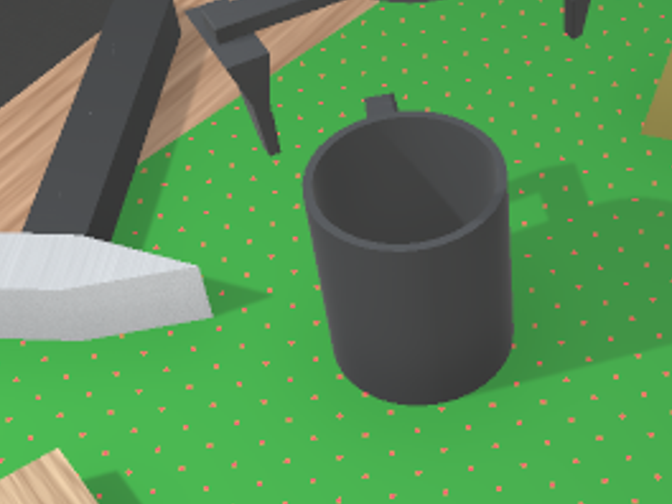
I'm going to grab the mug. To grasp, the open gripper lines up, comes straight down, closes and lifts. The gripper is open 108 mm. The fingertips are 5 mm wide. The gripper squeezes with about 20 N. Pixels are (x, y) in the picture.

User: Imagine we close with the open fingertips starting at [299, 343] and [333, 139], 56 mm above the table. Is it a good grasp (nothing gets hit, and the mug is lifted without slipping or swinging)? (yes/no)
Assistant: no
